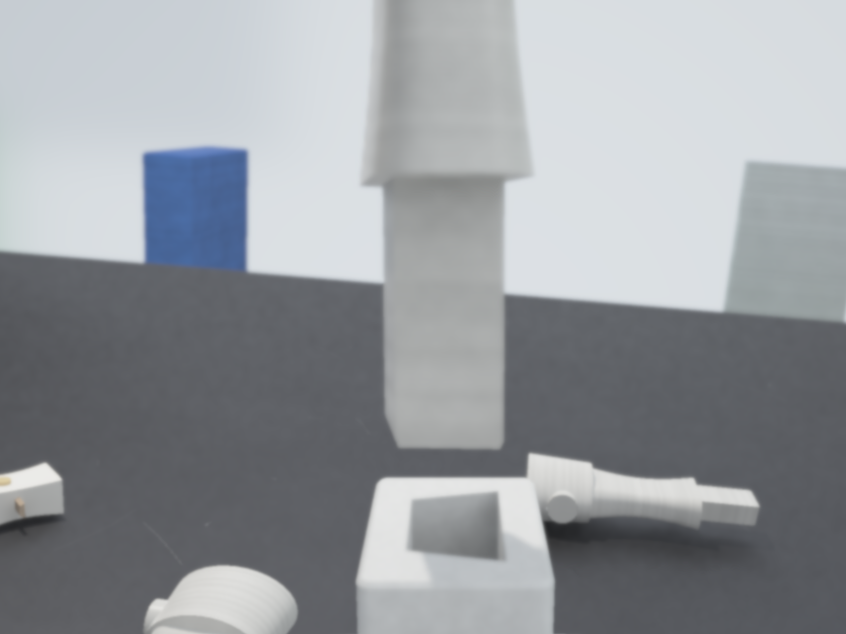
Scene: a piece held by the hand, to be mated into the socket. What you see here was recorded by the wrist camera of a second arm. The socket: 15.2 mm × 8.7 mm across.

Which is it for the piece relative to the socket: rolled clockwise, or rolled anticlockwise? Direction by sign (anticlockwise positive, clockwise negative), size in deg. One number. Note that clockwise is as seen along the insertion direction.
9

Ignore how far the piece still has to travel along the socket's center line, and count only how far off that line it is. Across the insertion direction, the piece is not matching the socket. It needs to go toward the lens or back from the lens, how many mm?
Back from the lens, 4.1 mm.

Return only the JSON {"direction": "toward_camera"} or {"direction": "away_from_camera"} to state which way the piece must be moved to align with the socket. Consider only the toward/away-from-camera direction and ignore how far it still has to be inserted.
{"direction": "away_from_camera"}

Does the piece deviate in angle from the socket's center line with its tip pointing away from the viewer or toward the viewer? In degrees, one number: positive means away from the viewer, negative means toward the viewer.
-7

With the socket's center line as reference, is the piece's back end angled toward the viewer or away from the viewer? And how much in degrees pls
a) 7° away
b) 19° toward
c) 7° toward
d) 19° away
a

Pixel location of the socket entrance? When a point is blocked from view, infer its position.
[455, 523]

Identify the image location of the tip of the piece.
[438, 431]

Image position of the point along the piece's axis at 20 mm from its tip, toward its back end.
[437, 193]

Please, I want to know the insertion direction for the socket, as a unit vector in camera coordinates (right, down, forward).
[0.00, 0.97, 0.26]

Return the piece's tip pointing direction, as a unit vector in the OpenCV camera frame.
[0.00, 0.99, 0.14]

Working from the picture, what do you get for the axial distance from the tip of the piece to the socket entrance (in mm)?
10.4

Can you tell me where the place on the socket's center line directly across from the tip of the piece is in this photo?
[455, 416]

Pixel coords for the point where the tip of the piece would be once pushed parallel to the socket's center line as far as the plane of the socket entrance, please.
[439, 543]
